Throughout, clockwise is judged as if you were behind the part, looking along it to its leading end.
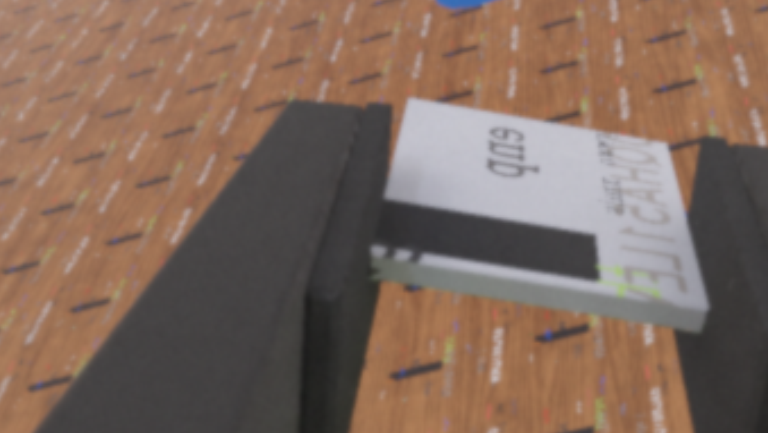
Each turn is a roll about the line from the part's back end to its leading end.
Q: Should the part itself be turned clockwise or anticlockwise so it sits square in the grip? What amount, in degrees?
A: Anticlockwise, 5 deg
